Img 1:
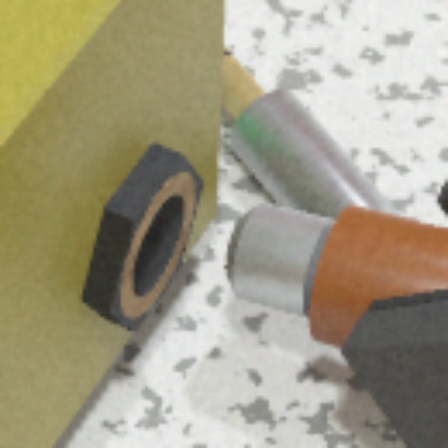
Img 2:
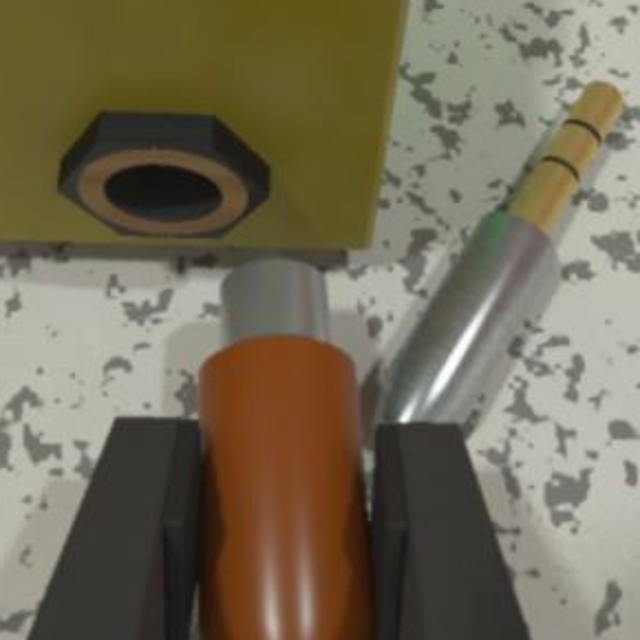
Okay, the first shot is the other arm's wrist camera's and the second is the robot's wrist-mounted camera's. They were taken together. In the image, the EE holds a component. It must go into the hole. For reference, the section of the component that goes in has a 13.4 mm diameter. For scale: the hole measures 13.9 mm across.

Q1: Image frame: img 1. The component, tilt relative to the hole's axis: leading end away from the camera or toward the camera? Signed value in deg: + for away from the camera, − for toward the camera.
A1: 3

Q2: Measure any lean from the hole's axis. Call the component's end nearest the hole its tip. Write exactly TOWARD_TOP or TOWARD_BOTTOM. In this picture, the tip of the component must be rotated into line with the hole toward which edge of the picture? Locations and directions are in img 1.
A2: TOWARD_TOP

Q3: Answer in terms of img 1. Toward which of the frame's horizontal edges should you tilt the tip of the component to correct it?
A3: Toward the top edge

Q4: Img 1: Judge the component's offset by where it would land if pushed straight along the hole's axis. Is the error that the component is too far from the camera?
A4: Yes
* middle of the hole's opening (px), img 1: (158, 246)
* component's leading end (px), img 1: (238, 247)
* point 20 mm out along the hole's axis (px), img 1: (299, 305)
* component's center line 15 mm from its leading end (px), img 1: (342, 275)
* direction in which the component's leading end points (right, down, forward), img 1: [-0.91, -0.30, 0.29]
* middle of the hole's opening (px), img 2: (163, 194)
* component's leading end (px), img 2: (273, 276)
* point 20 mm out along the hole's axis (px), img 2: (150, 351)
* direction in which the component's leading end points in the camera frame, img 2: [-0.07, -0.84, 0.54]
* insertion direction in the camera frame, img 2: [0.00, -0.90, 0.44]
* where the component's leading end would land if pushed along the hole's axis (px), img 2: (274, 238)
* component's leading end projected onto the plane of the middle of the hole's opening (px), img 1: (204, 232)

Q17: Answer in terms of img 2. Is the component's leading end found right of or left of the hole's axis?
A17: right

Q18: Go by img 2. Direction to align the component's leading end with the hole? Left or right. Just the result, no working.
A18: left
